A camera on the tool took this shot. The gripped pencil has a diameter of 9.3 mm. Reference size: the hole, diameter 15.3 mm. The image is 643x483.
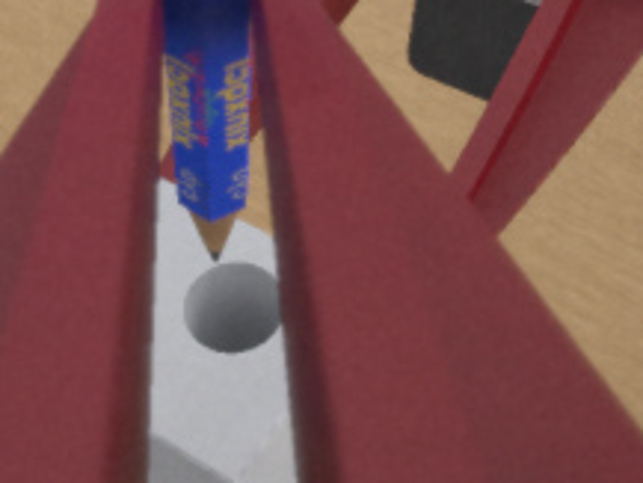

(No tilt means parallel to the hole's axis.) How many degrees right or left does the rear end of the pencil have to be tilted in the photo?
7° left.

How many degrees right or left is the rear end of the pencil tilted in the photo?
7° right.
